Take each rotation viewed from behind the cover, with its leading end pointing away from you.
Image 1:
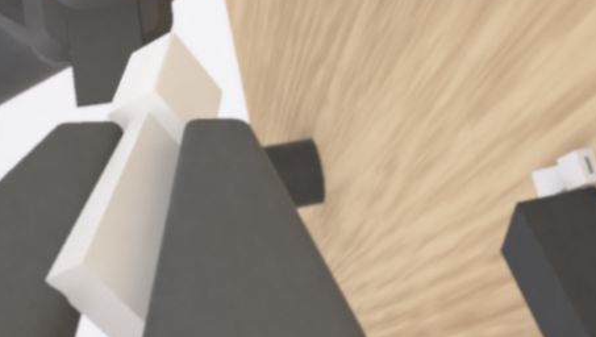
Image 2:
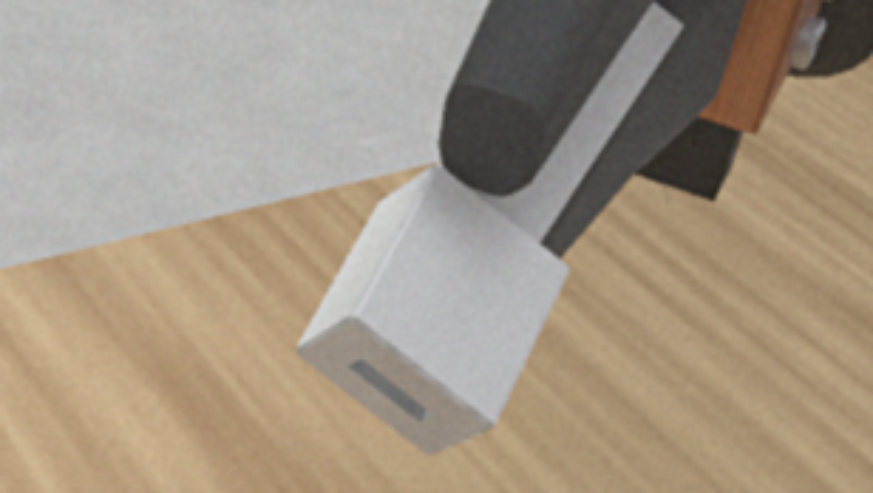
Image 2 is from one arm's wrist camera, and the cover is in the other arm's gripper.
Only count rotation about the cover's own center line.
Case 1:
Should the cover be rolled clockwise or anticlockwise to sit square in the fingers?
clockwise
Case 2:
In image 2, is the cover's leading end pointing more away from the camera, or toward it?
toward
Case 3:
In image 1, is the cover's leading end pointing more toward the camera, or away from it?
away
